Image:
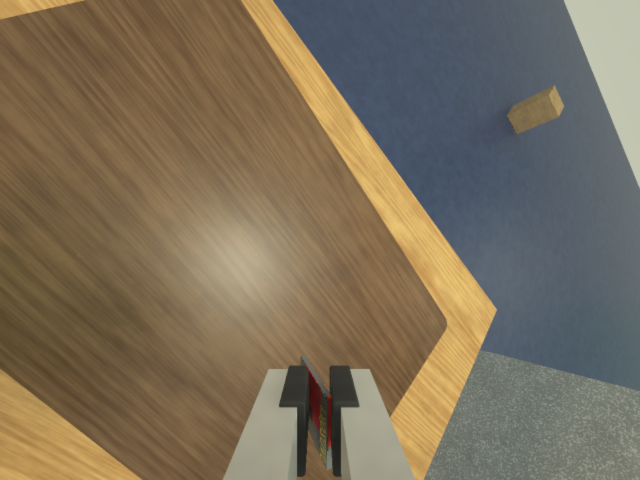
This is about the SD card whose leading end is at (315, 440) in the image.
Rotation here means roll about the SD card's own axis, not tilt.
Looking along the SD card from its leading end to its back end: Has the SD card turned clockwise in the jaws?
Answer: Yes
